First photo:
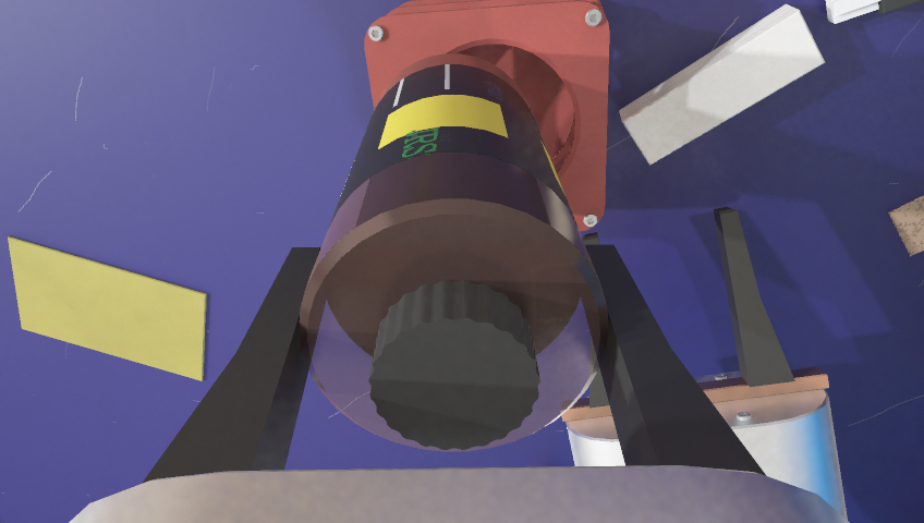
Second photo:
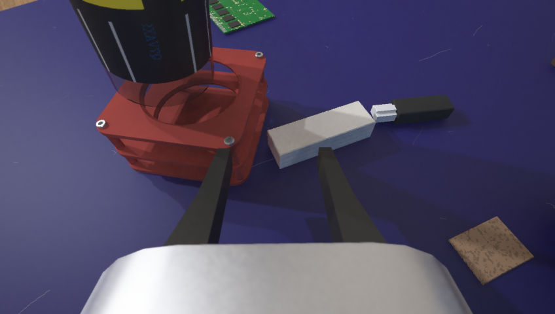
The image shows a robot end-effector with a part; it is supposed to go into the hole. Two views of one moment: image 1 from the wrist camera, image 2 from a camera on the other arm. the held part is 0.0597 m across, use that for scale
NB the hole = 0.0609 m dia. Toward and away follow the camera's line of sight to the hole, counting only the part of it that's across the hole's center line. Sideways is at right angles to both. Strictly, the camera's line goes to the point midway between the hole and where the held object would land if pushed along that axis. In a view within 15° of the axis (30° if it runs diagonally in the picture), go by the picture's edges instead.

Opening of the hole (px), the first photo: [493, 128]
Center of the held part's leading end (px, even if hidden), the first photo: [452, 136]
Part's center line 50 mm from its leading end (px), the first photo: [452, 188]
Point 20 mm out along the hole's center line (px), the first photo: [488, 146]
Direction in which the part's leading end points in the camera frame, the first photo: [-0.01, -0.50, 0.87]
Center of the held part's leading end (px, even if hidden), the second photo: [165, 72]
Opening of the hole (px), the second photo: [191, 86]
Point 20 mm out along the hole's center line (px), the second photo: [181, 60]
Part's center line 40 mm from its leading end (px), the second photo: [147, 9]
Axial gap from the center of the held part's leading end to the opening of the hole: 8.8 mm
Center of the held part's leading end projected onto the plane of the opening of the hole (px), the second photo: [170, 83]
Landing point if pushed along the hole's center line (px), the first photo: [455, 128]

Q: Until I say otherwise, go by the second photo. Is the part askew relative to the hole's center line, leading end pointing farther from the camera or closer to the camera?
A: Farther

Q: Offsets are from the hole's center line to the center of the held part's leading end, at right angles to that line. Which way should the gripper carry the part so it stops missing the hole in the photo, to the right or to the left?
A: It should carry it to the right.

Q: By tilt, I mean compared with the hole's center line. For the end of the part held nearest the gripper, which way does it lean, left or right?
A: right

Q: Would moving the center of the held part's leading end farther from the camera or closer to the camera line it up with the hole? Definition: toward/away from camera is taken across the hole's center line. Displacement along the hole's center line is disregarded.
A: Closer

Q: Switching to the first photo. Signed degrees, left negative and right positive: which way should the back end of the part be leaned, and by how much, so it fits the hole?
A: -8°

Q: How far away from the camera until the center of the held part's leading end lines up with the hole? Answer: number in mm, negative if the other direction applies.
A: -5.7

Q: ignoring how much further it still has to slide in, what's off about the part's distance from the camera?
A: it's too far
